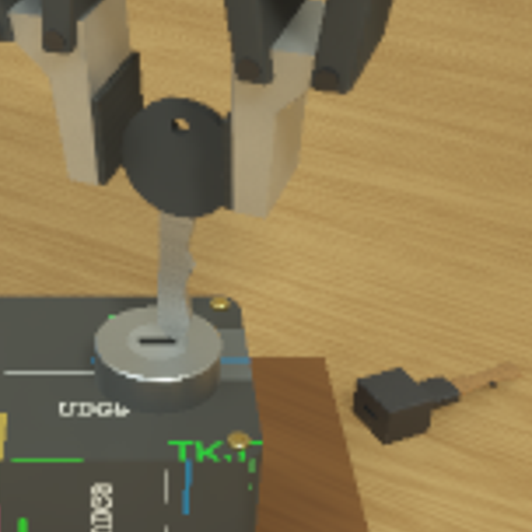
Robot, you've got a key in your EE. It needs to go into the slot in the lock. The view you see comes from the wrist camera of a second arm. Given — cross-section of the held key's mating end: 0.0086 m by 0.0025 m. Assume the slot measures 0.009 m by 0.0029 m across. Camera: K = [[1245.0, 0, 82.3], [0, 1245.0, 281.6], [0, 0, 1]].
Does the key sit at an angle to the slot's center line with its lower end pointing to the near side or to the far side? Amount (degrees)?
0°

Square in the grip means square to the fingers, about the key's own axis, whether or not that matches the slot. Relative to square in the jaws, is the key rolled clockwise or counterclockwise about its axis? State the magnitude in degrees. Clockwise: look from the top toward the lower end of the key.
Can't tell exactly from this view: probably between 17° clockwise and 22° counterclockwise. I'd look again from closer, or from another side.

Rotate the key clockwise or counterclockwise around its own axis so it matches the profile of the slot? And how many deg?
Hard to tell from this view: somewhere between 17° counterclockwise and 56° counterclockwise. I'd look again from closer, or from another side.

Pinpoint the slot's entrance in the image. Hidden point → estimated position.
(157, 341)

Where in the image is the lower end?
(175, 336)

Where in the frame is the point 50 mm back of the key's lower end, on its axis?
(181, 146)

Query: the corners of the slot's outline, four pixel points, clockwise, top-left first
(138, 337), (176, 337), (177, 344), (139, 344)

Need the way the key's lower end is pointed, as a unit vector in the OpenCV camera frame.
[0.01, 0.84, 0.54]

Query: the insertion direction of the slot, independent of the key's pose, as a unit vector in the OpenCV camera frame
[0.01, 0.84, 0.54]

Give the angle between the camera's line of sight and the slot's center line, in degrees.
55°

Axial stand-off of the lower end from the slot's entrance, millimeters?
0 mm

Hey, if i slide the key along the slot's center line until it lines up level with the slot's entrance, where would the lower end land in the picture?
(175, 336)
